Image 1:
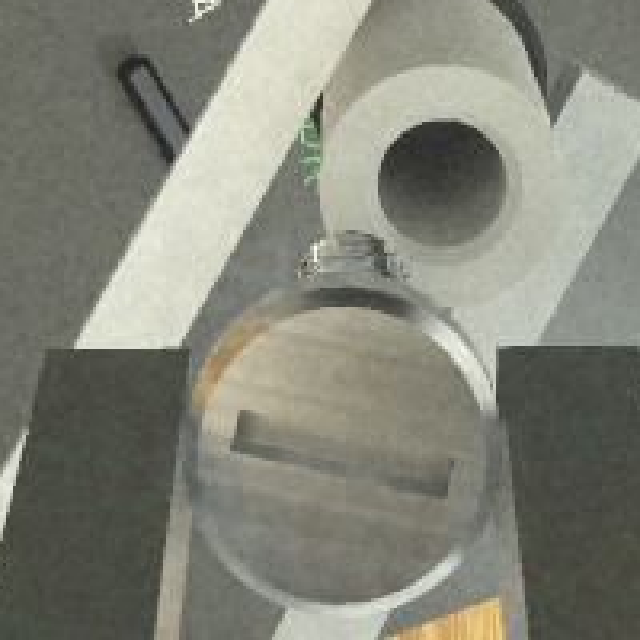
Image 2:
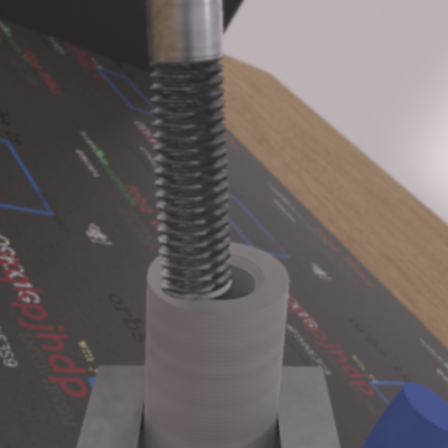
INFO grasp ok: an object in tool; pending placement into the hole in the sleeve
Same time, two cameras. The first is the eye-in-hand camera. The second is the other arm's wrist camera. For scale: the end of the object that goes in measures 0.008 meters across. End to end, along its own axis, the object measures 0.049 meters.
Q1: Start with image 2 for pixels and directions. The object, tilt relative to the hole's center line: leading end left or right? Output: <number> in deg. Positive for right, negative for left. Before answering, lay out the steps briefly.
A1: Leading end at (196, 286)
30 mm back along its center line: (184, 13)
If it were straight, that would be at (208, 19)
The difference has a component of 25.9 px left
At about 9.98 px/mm, that's 25.9 / 9.98 = 2.6 mm
Its back end leans asin(2.6 / 30) = 5° that way, so its leading end points right
Answer: 5
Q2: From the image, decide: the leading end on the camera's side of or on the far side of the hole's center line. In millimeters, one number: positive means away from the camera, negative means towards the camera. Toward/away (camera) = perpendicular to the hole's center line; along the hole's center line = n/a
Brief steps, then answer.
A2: Image 2: leading end at (196, 286), hole at (218, 275)
Image 1: leading end at (351, 288), hole at (442, 187)
Let g be the gap along the axis, d the offset away from image 2's camera, and s the offset to the right in image 2
s ≈ -2.5 mm
In image 2 it looks -1.3 mm out along the axis: 0.86 g + 0.51 d + 0.01 s = -1.3
In image 1 it looks 5.7 mm out along the axis: 0.27 g - 0.76 d + 0.6 s = 5.7
Solving: g = 3.4 mm, d = -8.3 mm
Answer: -8.3
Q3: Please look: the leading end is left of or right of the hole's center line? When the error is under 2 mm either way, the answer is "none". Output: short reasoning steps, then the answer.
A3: Leading end at (196, 286), hole at (218, 275)
Gap along the axis ≈ 3.4 mm
Pushed straight in, it lands at (195, 312)
Its miss has a component of 21.4 px left
Scale that way ≈ 8.58 px/mm
Offset = 21.4 / 8.58 = 2.5 mm
Answer: Left
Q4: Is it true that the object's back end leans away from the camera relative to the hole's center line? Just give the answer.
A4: Yes
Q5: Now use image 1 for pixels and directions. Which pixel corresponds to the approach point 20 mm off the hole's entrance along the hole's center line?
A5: (455, 277)
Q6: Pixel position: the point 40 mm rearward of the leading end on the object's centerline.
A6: (344, 414)
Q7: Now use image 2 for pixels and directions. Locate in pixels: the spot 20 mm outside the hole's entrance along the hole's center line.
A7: (227, 120)
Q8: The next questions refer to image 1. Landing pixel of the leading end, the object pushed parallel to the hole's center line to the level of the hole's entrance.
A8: (351, 273)
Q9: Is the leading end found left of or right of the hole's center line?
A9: Left
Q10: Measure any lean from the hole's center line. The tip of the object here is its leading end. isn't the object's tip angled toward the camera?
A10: no
